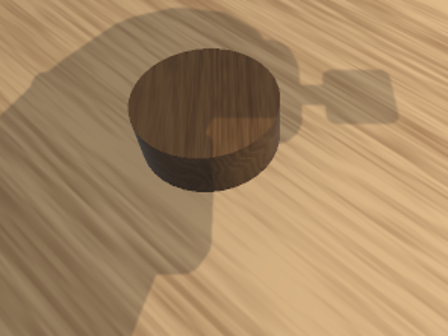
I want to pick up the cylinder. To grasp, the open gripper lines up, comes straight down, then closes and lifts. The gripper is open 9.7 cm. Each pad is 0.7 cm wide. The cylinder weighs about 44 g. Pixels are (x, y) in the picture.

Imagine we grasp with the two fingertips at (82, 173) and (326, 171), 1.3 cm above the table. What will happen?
It slips out as the fingers close.
